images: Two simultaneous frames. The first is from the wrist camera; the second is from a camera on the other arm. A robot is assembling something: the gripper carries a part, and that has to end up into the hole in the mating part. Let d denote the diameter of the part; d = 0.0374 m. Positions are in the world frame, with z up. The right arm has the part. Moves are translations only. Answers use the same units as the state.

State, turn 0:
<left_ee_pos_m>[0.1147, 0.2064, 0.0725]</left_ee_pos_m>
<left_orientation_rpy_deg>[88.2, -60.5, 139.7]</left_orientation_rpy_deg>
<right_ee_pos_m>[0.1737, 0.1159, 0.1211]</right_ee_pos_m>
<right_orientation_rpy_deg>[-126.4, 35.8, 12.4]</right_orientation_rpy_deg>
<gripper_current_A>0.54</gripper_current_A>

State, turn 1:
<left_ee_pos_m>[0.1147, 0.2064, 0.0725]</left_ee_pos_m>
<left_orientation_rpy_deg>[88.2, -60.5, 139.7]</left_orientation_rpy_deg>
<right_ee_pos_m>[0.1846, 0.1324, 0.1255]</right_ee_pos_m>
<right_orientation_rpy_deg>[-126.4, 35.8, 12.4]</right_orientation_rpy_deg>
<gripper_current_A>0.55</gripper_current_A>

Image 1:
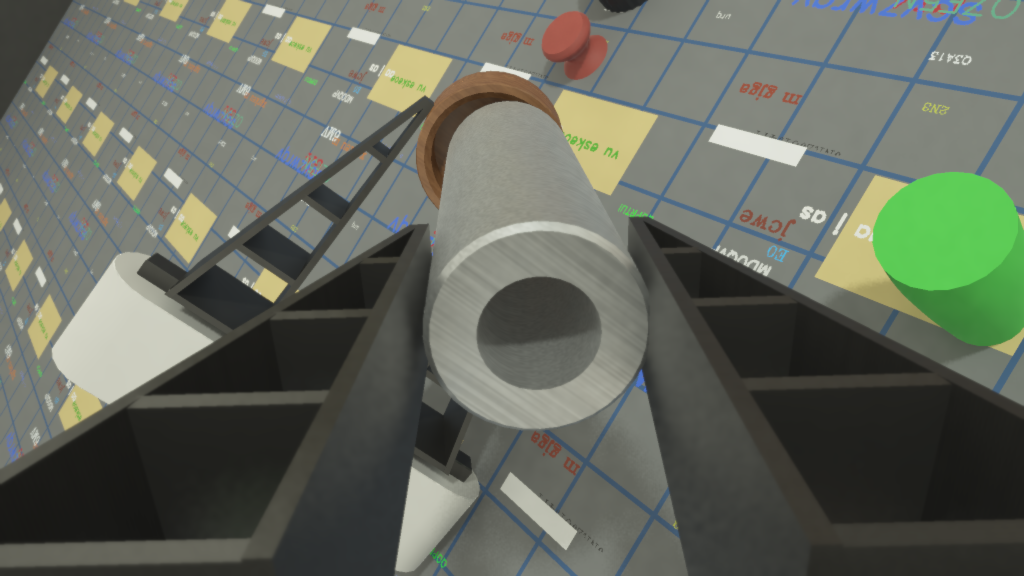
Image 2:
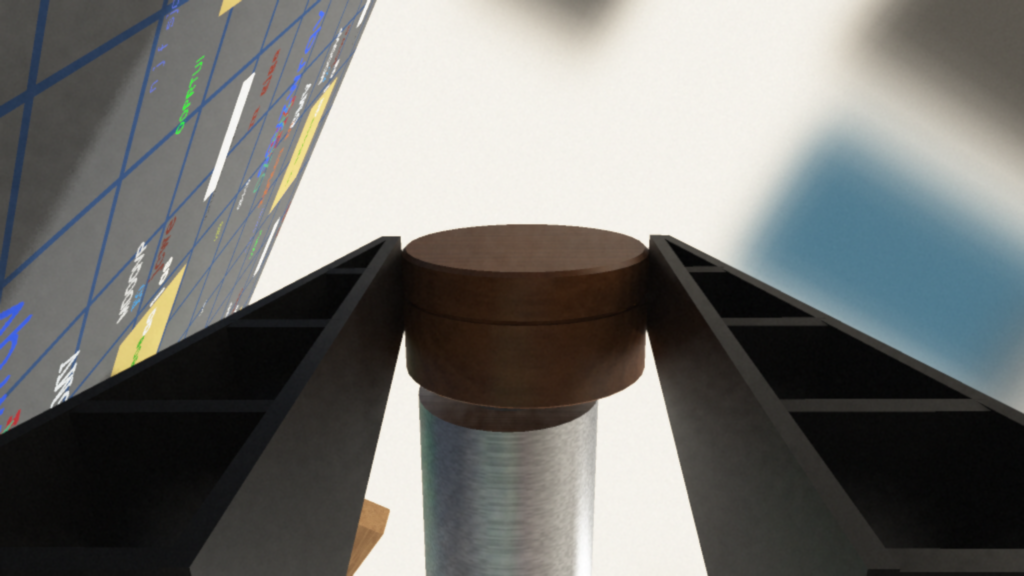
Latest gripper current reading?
0.55 A

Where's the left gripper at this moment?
[0.1147, 0.2064, 0.0725]
